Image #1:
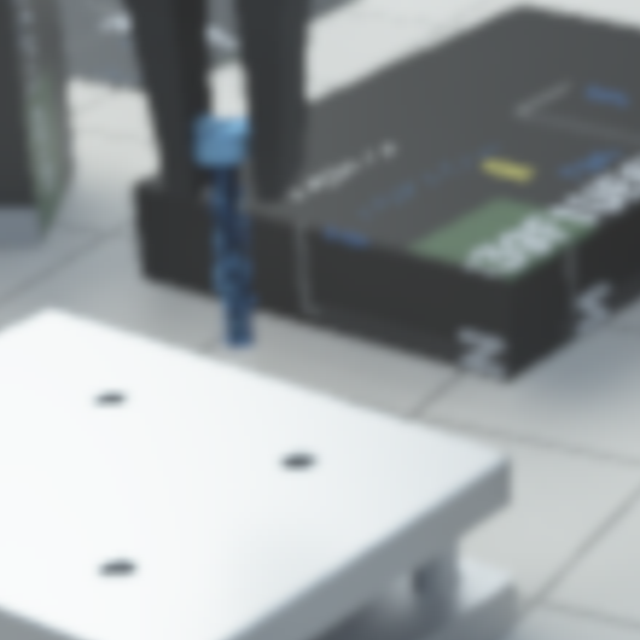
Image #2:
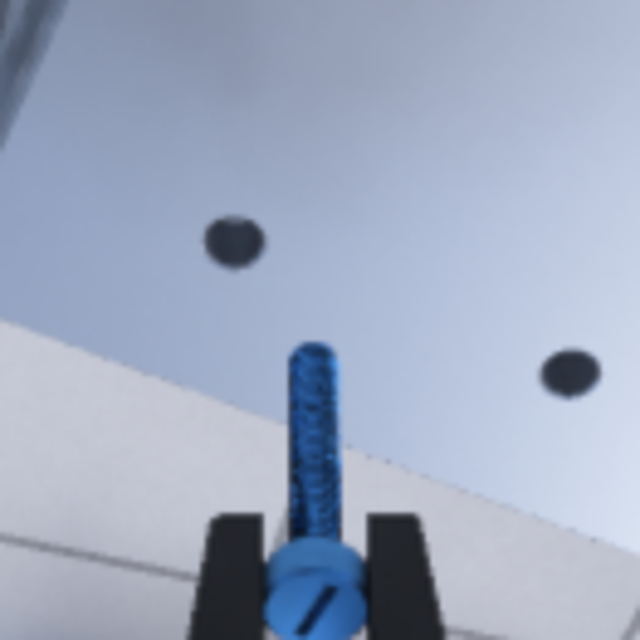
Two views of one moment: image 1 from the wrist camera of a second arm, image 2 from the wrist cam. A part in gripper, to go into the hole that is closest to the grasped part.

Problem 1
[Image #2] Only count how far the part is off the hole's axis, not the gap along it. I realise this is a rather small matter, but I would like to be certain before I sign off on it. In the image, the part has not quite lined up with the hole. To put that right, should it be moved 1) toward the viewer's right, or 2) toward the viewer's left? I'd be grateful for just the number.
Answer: 2
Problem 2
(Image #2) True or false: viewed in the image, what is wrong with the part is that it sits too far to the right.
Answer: True
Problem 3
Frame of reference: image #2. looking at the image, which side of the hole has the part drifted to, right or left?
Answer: right
